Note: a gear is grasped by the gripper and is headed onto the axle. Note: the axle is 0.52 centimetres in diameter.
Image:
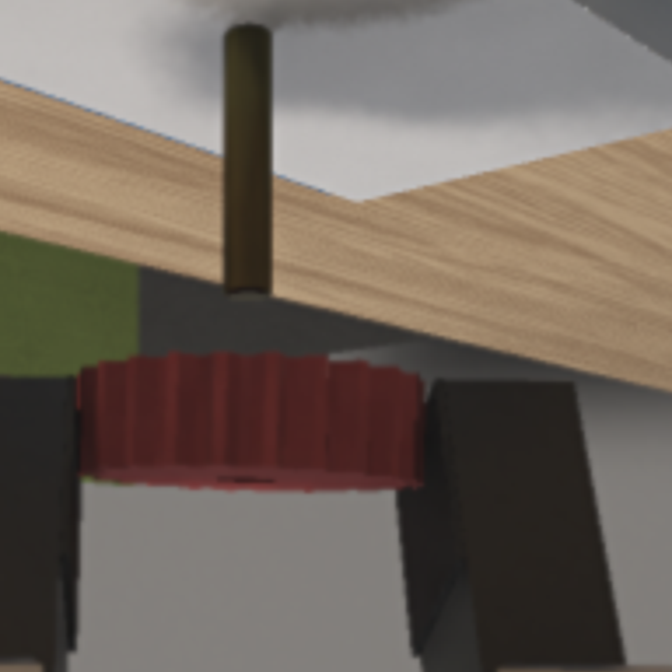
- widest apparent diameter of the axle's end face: 42 px
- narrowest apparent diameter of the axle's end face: 9 px
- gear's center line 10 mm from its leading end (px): [246, 477]
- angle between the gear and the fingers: 26°
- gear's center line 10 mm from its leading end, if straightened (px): [248, 477]
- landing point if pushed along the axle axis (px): [249, 296]
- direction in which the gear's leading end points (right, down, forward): [0.04, -1.00, 0.09]
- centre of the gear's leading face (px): [248, 379]
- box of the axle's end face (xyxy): [226, 292, 268, 301]
